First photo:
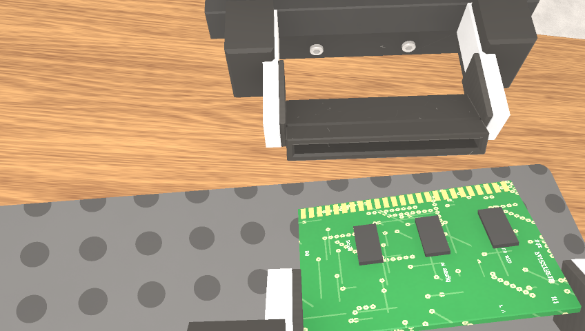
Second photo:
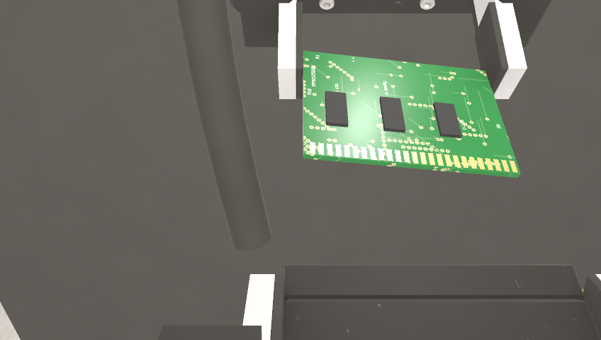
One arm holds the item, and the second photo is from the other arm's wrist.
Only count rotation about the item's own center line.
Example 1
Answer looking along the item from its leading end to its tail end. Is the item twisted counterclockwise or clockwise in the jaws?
clockwise
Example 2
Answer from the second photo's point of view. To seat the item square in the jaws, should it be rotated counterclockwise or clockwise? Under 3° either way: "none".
counterclockwise
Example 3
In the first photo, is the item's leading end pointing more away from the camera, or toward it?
away
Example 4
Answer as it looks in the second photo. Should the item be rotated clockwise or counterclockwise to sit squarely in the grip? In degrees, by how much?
8° counterclockwise
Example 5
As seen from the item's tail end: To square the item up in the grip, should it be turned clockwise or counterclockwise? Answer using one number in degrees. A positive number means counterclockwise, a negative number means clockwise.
-8
